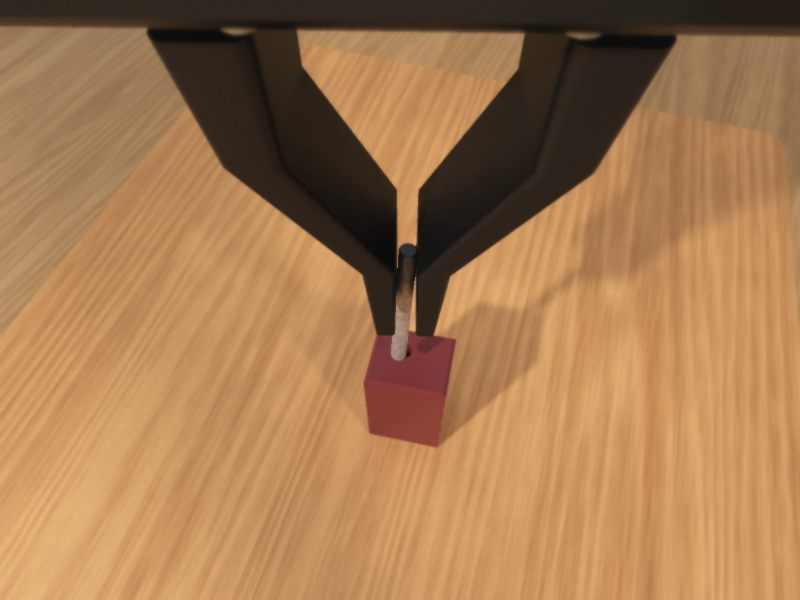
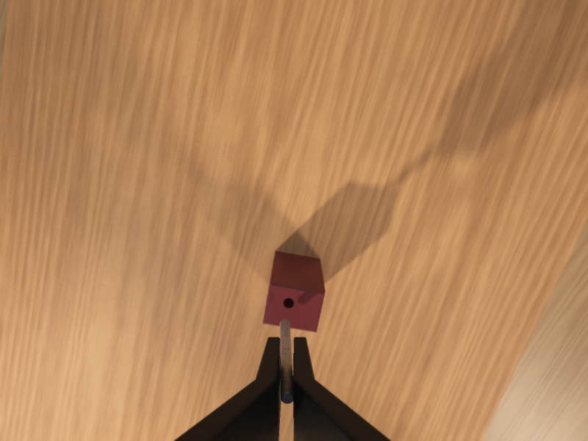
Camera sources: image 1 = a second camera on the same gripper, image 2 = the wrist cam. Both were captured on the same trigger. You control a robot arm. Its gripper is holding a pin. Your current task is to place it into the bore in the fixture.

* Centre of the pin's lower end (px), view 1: (398, 354)
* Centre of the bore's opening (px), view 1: (403, 350)
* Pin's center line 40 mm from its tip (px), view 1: (407, 264)
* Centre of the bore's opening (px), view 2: (288, 303)
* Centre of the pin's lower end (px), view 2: (284, 323)
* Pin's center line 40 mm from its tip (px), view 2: (287, 388)
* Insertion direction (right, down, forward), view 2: [0.01, -0.26, 0.97]
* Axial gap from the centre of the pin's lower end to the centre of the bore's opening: 7 mm
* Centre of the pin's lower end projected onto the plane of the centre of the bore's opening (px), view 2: (285, 314)
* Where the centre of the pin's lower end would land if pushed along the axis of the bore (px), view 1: (398, 367)
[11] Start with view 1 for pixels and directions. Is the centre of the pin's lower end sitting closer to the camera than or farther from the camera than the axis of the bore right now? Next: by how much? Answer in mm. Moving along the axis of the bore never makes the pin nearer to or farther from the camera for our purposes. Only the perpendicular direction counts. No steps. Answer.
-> Closer, 5 mm
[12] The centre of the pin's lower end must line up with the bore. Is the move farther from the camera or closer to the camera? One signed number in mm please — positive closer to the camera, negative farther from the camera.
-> -5
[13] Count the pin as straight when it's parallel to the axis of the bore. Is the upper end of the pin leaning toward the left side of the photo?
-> No
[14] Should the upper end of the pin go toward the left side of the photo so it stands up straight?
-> Yes
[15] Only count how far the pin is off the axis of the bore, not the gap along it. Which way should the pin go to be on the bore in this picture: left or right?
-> right
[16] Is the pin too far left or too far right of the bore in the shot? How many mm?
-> Left, 2 mm
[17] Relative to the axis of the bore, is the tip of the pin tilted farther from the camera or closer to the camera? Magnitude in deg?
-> 0.0 degrees
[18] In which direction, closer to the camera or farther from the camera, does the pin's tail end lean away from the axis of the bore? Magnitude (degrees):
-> 0.0 degrees
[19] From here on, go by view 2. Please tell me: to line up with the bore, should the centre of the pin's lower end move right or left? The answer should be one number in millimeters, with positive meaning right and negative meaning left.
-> 1
